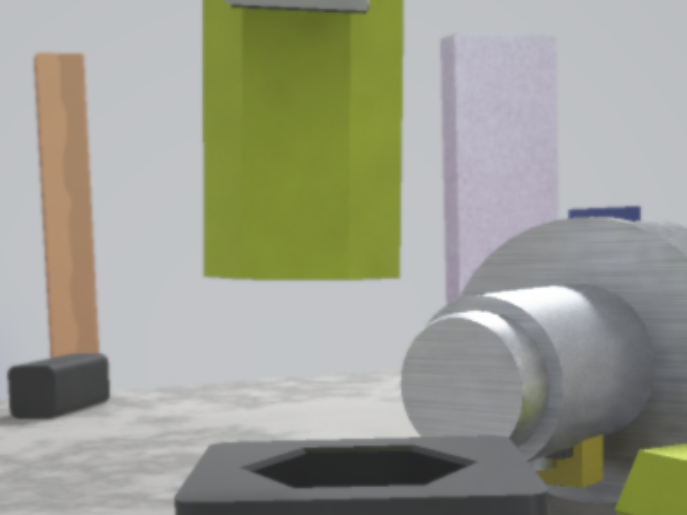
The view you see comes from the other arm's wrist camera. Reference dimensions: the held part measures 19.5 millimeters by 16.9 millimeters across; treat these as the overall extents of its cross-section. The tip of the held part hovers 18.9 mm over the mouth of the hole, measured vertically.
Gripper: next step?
Swing the held part's upper end 2.3° to the left, pivoting on its tip. Shift the held part 5.1 mm to the right. Then slide it straight in.
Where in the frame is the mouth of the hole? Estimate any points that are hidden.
(358, 464)
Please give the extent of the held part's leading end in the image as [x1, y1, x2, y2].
[207, 275, 394, 280]
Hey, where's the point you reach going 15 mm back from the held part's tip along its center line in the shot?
(301, 123)
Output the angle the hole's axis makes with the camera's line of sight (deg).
78.8
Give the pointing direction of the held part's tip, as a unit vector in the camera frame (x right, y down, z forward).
[0.00, 1.00, 0.10]
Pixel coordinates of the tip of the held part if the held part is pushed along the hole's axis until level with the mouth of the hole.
(307, 465)
